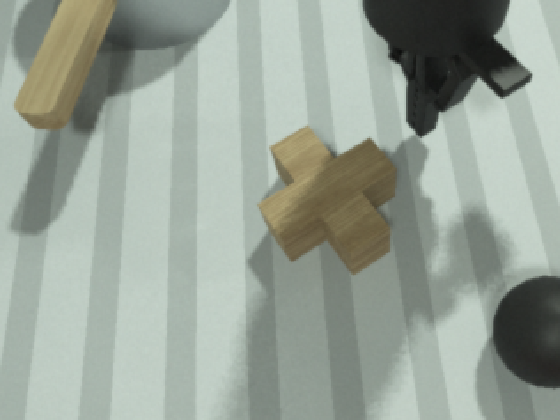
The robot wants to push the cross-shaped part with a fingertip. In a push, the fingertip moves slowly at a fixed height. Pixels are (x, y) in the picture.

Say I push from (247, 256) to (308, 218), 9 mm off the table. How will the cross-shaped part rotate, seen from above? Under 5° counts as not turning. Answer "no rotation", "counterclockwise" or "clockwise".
no rotation
